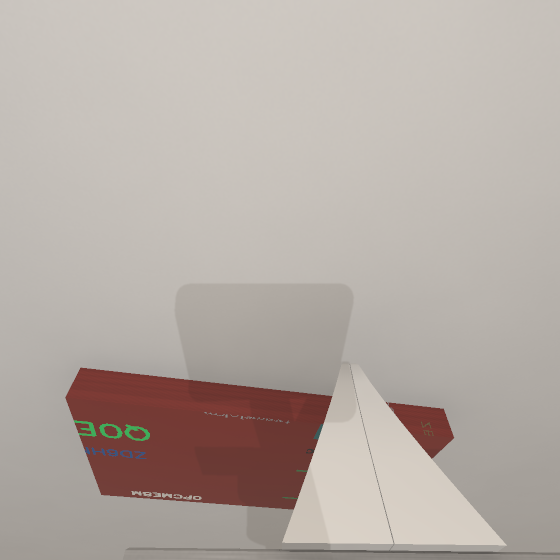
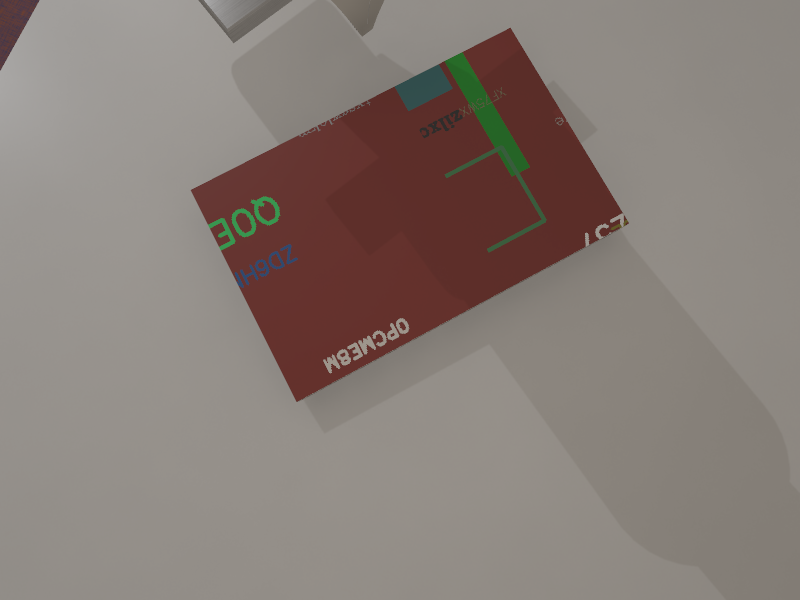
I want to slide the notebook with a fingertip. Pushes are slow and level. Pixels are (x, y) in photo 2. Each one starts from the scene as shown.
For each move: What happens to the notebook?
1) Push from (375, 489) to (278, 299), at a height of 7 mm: It slides, and turns clockwise by about 20° (seen from above).
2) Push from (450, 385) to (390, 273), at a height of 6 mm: It slides, and turns clockwise by about 10° (seen from above).
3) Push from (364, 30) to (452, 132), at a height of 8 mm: It slides, and turns clockwise by about 15° (seen from above).
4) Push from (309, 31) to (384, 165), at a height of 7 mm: It slides along with almost no turn.
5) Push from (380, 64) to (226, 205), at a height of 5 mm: It slides, and turns counterclockwise by about 5° (seen from above).
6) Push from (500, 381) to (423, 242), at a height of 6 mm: It slides along with almost no turn.
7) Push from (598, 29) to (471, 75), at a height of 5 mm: It slides, and turns counterclockwise by about 10° (seen from above).
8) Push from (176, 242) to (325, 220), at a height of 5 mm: It slides along with almost no turn.
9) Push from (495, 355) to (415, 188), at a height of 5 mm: It slides, and turns counterclockwise by about 15° (seen from above).
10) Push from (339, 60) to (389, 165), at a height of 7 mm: It slides along with almost no turn.
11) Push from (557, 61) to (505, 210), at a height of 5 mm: It slides, and turns clockwise by about 15° (seen from above).
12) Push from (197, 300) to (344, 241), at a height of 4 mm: It slides along with almost no turn.
